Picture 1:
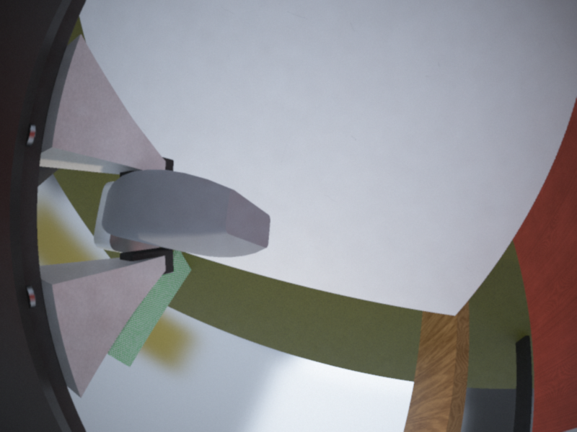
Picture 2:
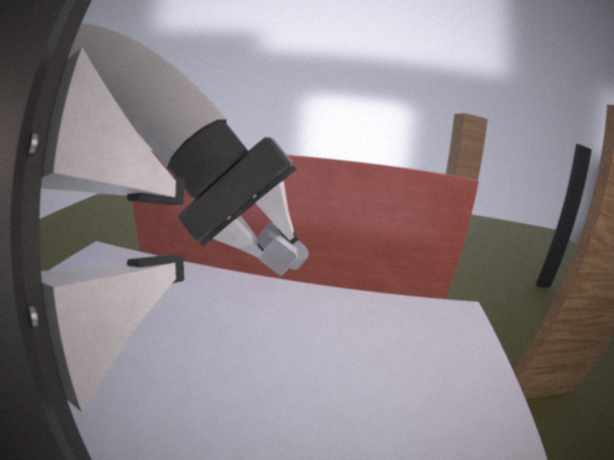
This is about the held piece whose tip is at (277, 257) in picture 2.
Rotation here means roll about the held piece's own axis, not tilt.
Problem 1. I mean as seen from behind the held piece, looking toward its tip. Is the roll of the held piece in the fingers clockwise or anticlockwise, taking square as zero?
clockwise

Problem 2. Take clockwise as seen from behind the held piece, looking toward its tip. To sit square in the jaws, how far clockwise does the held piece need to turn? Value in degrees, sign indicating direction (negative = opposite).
-13.8

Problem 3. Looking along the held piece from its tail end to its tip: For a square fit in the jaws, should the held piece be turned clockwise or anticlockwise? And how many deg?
13.8 degrees anticlockwise
